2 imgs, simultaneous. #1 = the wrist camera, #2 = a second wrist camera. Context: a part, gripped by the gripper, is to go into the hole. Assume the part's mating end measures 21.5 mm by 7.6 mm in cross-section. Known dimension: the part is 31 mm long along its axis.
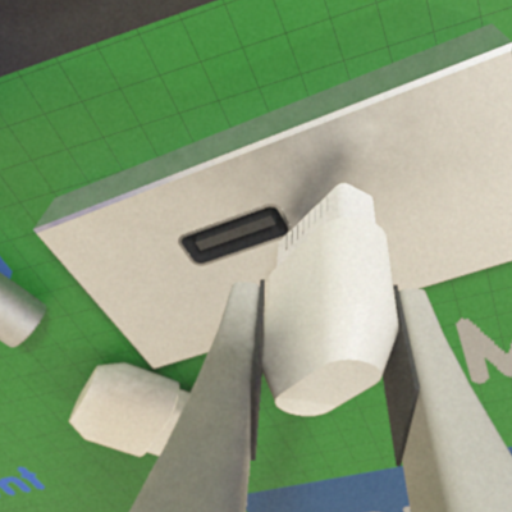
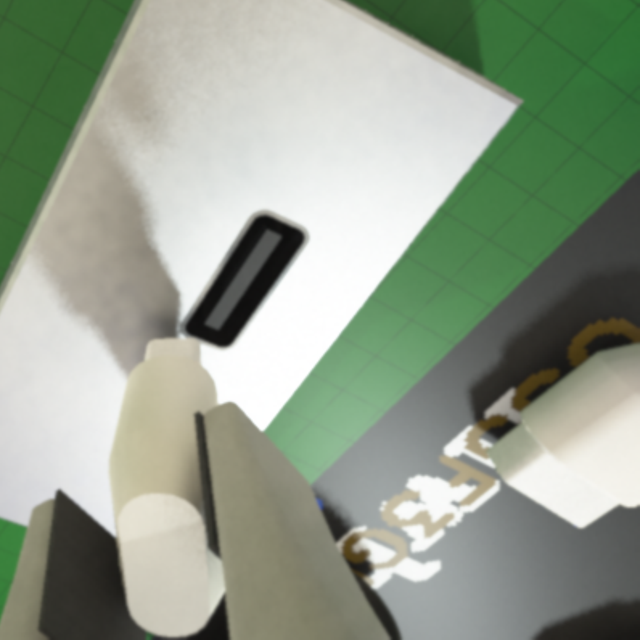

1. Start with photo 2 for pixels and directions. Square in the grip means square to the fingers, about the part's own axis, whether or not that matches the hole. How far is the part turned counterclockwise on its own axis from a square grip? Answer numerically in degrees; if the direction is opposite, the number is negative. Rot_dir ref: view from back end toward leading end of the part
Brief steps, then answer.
Across its leading end, its midline runs from (152, 404) to (205, 403)
Square in the fingers, that would run from (157, 416) to (200, 391)
So it's rolled about 31° clockwise
Answer: -31
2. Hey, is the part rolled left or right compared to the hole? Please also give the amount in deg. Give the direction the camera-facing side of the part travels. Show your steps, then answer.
Across its leading end, its midline runs from (152, 404) to (205, 403)
Matched to the hole, that would run from (155, 392) to (202, 415)
So it's rolled about 32° left
Answer: left, 32°
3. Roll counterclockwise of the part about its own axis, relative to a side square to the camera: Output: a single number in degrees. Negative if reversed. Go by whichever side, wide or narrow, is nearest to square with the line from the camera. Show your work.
Across its leading end, its midline runs from (152, 404) to (205, 403)
Square to the camera, that would run from (152, 401) to (205, 406)
So it's rolled about 8° counterclockwise
Answer: 8
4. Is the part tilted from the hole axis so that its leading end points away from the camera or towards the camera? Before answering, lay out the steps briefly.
If it were straight, the part would be seen about 42° from end-on
It's seen about 33° from end-on
Its back end leans 42 - 33 = 9° towards the camera, so its leading end points away from the camera
Answer: away
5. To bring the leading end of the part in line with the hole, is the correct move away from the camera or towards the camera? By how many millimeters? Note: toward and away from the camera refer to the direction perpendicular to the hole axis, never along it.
towards, 15.4 mm
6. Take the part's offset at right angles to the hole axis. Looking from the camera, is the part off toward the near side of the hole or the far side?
Far side
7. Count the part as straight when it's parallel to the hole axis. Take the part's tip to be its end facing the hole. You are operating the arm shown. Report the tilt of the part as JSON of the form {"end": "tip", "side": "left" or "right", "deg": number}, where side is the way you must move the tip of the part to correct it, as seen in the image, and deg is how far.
{"end": "tip", "side": "left", "deg": 4}
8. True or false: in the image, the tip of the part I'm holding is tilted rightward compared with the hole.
True
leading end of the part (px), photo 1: (323, 222)
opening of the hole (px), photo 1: (234, 236)
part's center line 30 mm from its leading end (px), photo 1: (326, 382)
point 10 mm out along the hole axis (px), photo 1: (228, 270)
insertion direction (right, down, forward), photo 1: [0.01, -0.49, 0.87]
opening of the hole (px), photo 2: (242, 284)
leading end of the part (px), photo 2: (178, 404)
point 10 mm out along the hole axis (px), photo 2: (253, 326)
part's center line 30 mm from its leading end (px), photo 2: (165, 561)
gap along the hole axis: 5.2 mm
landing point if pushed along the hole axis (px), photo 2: (177, 380)
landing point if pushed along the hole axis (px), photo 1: (322, 205)
